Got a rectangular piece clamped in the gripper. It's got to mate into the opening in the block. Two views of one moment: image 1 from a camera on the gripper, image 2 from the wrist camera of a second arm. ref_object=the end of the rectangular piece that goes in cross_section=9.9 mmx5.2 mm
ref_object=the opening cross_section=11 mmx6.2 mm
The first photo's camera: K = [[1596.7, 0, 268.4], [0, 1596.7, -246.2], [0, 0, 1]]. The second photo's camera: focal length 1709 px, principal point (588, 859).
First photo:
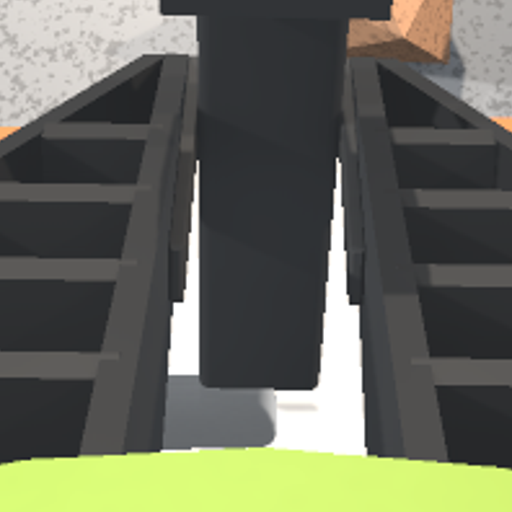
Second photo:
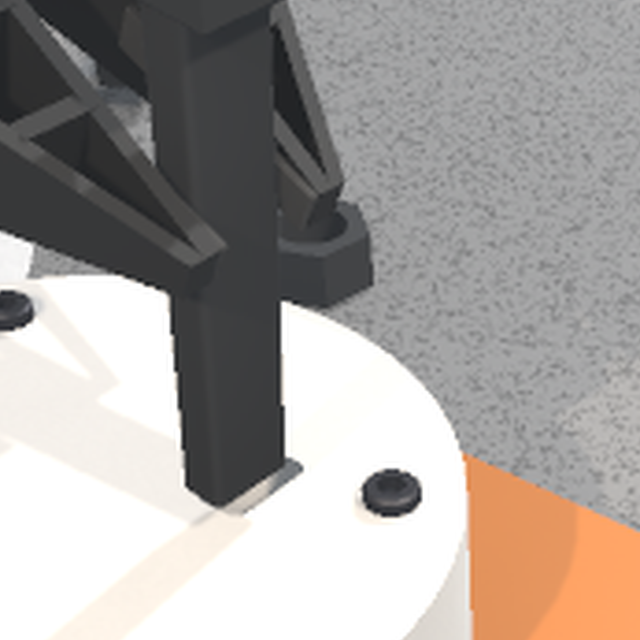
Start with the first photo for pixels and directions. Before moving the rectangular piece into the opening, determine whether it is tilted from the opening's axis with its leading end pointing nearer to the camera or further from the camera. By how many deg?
7° nearer
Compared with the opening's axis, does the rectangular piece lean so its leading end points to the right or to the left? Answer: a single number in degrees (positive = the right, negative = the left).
-1
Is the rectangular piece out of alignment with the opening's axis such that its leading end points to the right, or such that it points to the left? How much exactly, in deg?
1° left
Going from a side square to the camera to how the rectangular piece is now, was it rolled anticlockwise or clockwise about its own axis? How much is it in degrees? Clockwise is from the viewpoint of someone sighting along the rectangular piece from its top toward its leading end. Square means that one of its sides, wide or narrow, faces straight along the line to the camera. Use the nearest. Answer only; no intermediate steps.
1° anticlockwise
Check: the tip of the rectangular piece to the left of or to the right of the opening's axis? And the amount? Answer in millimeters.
4.1 mm right
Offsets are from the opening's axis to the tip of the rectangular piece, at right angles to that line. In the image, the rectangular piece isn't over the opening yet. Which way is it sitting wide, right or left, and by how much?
Right, 4.1 mm
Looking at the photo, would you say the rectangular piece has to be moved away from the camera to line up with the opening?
No
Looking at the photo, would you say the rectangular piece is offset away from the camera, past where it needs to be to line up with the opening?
Yes
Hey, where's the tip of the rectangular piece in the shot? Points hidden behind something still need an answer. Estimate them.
(259, 363)
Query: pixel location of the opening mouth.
(211, 411)
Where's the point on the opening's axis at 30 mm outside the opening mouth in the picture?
(204, 241)
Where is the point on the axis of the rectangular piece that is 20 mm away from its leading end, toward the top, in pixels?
(265, 221)
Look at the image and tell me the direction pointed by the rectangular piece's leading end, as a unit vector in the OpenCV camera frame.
[-0.02, 0.78, 0.63]
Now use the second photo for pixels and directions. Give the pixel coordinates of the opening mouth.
(251, 481)
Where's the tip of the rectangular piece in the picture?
(236, 477)
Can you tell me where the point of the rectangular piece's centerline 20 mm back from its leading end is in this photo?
(225, 308)
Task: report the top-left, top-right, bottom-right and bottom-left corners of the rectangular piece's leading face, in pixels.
(189, 489), (252, 446), (283, 466), (219, 509)
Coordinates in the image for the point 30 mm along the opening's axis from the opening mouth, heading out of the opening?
(212, 207)
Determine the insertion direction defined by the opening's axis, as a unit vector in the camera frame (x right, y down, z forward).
[-0.03, 0.66, 0.75]
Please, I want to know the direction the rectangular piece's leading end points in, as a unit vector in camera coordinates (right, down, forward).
[-0.11, 0.59, 0.80]
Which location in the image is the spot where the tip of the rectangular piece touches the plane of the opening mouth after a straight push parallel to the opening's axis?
(241, 509)
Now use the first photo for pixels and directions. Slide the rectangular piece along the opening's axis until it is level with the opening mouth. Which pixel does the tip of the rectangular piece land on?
(259, 382)
